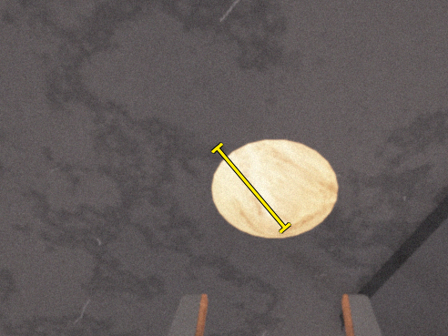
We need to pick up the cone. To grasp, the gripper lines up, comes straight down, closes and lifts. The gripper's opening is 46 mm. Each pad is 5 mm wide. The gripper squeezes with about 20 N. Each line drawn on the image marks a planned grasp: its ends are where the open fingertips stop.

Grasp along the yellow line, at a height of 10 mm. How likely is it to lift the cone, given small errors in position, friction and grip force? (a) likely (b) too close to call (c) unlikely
c
